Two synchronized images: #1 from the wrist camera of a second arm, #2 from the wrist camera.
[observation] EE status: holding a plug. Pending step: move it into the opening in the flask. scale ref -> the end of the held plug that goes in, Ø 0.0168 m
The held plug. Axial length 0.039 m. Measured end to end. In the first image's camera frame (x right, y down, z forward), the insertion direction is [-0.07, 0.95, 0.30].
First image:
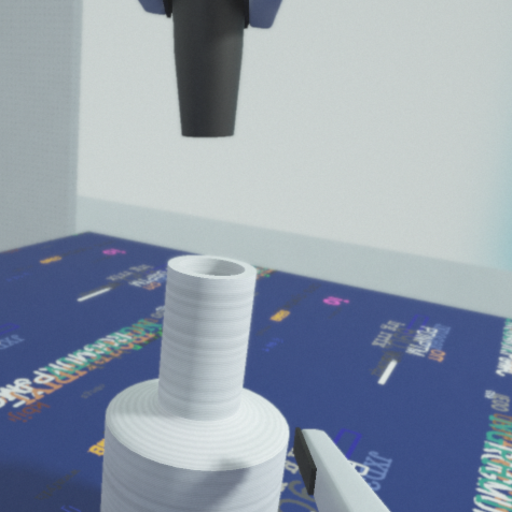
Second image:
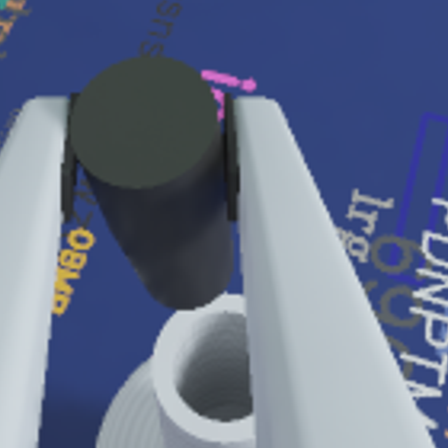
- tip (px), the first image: (207, 135)
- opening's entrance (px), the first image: (212, 266)
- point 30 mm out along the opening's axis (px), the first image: (223, 153)
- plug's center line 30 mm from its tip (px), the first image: (208, 6)
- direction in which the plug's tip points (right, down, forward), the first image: [0.02, 0.95, 0.32]
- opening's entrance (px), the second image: (225, 364)
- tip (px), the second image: (186, 264)
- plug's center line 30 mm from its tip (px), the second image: (154, 157)
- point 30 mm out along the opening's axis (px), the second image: (219, 276)
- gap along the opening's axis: 0.0340 m
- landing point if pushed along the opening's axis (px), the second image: (197, 365)
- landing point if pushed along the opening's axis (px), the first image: (195, 264)
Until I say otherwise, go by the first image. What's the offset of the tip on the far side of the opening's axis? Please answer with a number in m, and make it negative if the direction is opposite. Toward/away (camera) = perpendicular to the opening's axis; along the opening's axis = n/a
0.0004
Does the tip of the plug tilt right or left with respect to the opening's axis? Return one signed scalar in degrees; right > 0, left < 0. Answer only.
5
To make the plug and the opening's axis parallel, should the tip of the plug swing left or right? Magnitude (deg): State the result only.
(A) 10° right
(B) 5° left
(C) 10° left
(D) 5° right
B
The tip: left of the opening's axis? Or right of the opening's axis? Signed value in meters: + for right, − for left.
-0.0044
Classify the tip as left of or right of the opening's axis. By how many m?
left, 0.0044 m
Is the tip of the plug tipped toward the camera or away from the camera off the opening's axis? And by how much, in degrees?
away, 2°
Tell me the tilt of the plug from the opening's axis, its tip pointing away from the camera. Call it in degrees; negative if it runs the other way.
2
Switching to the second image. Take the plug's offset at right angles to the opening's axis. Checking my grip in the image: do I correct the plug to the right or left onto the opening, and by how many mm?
Right, 4.4 mm
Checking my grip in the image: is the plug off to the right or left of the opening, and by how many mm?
Left, 4.4 mm
